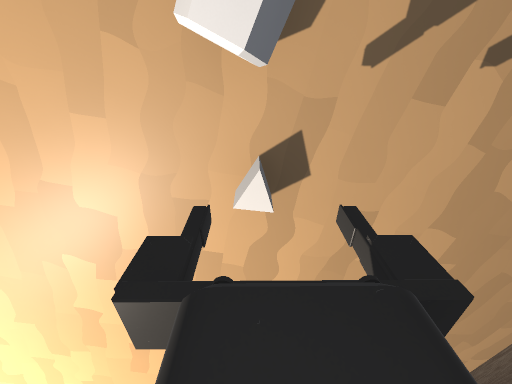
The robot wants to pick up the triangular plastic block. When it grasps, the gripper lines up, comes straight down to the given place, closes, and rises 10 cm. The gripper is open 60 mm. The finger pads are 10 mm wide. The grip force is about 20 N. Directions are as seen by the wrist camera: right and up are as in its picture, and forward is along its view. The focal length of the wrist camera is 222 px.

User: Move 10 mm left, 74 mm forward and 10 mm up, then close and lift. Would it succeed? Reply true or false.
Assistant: true

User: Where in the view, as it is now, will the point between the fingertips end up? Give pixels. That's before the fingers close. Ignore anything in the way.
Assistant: (254, 192)

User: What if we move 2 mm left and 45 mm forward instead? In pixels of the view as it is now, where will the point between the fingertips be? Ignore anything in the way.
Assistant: (266, 206)

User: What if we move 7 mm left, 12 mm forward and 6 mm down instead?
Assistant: (259, 222)

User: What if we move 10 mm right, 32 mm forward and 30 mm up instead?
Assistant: (285, 159)

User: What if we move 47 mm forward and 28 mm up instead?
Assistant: (268, 165)
